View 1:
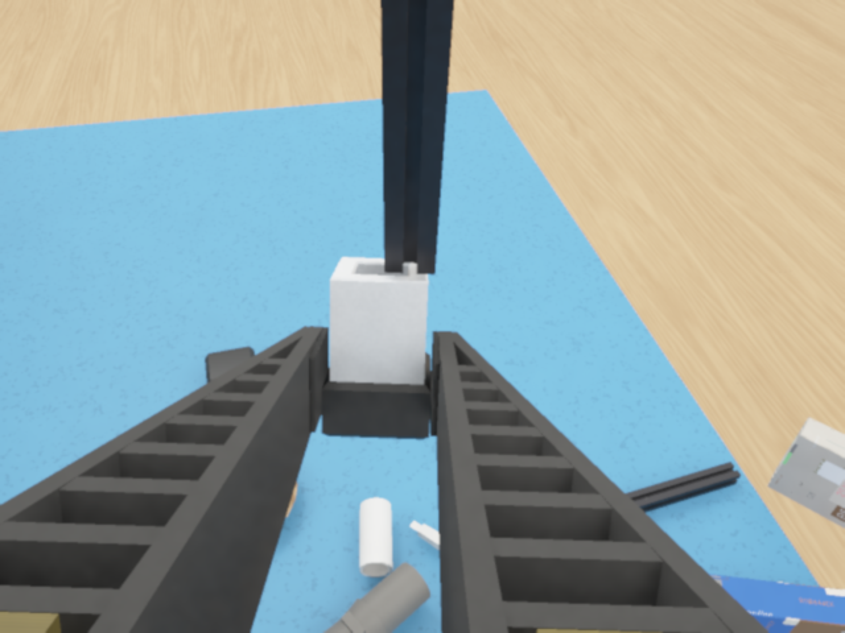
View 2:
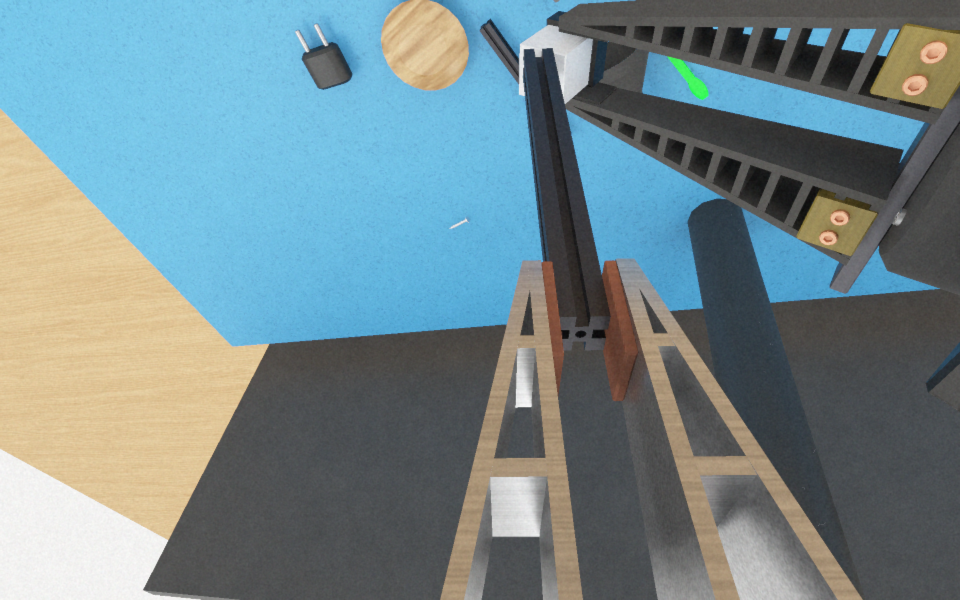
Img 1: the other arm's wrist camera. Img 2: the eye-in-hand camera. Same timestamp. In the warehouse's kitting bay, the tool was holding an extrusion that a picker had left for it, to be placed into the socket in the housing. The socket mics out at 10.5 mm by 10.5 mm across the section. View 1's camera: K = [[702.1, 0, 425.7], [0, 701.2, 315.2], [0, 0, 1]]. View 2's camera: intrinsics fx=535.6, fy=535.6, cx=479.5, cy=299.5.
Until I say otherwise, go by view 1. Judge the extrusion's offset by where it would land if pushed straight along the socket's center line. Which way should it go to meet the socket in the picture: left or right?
Left

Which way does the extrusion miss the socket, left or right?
right

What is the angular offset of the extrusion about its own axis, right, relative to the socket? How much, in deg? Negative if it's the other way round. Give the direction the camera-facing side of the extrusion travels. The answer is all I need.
0

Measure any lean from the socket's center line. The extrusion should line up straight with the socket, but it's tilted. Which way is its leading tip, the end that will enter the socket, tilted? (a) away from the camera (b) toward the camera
a
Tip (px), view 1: (410, 255)
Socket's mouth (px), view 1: (382, 268)
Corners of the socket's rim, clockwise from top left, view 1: (358, 261), (408, 263), (407, 275), (353, 273)
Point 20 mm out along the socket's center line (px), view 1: (384, 167)
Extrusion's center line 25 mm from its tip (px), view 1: (413, 154)
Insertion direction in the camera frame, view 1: [-0.04, 0.95, 0.30]
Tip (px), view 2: (537, 63)
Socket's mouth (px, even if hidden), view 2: (540, 76)
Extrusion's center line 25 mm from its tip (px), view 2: (542, 96)
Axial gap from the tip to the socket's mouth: 0.3 cm
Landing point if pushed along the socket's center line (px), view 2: (541, 60)
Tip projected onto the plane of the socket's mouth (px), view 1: (410, 269)
